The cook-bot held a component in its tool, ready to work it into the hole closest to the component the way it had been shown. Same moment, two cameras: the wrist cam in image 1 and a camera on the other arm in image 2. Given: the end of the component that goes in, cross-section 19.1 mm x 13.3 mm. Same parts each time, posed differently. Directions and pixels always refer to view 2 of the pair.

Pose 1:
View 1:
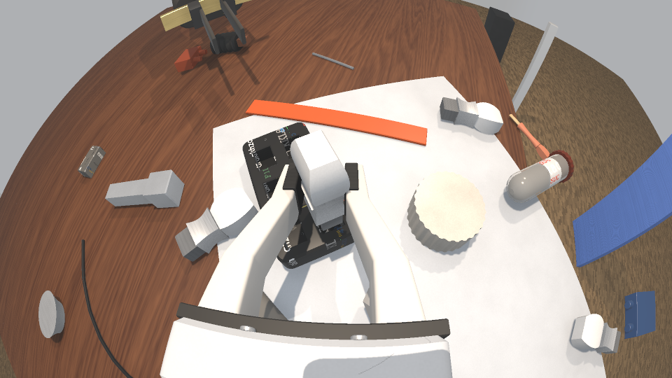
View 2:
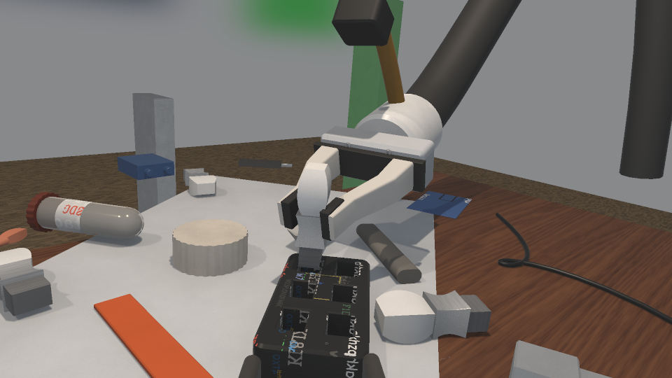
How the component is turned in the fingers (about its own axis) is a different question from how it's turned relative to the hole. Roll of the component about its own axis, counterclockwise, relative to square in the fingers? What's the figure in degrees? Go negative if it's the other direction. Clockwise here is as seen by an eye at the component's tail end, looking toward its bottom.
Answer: 26
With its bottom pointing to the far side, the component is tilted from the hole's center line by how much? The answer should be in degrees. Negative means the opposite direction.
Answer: 0

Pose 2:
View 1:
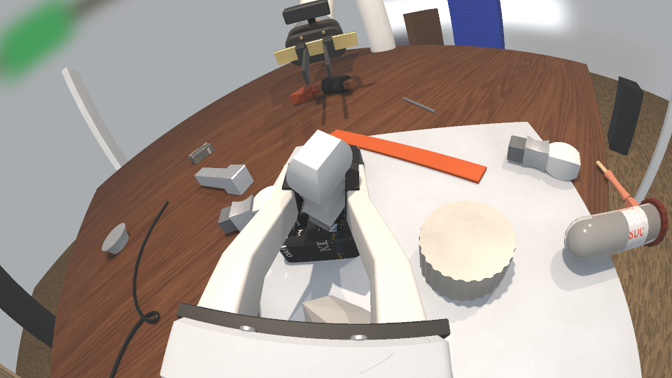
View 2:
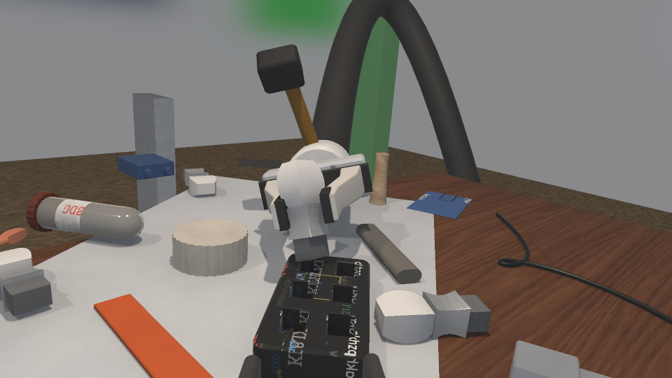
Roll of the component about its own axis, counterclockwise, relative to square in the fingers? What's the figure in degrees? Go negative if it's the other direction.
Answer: -30
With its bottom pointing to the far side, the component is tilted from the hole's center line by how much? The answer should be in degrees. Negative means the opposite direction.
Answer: -21

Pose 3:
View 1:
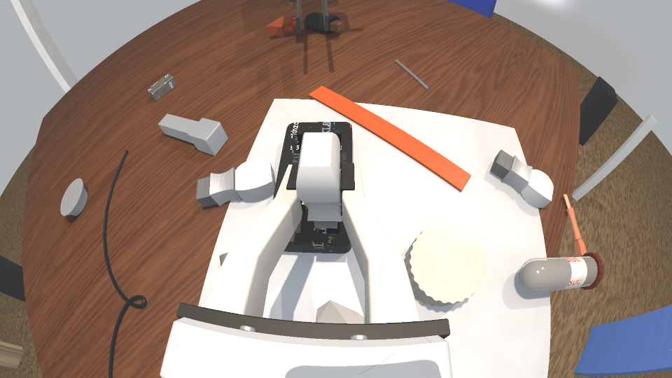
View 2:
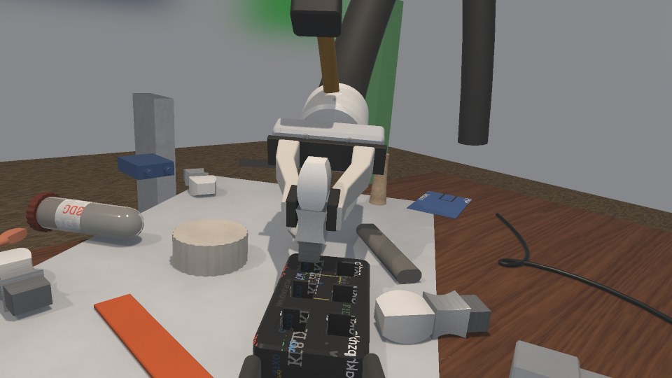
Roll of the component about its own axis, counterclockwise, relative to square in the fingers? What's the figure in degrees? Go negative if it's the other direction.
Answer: 0
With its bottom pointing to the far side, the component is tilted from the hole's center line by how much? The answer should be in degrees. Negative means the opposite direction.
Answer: 0

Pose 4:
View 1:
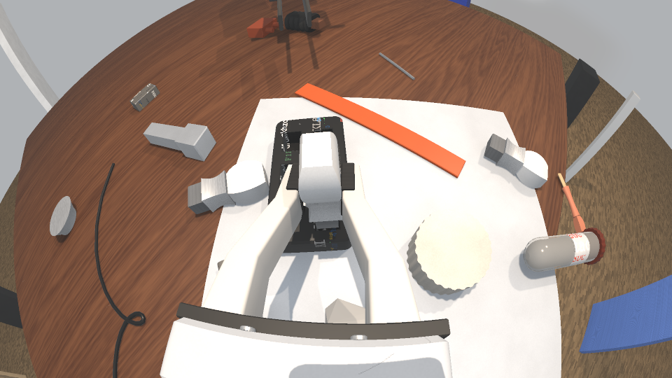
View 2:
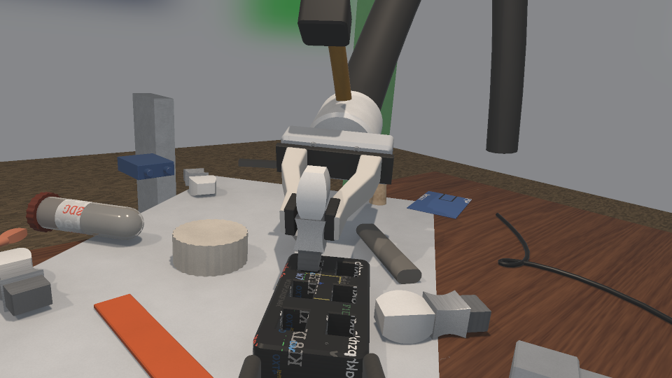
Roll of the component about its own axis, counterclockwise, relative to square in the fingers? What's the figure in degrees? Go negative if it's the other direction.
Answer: 5
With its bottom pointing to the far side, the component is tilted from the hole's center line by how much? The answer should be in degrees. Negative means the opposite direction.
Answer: 0

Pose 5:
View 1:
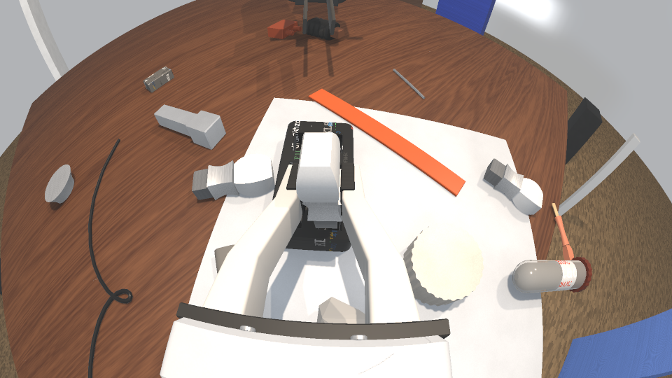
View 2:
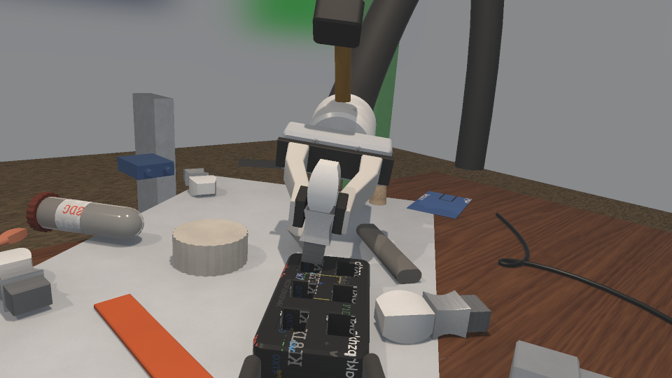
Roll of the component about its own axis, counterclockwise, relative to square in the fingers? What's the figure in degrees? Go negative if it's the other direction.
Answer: 0
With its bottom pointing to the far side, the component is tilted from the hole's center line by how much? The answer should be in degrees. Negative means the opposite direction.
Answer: -2
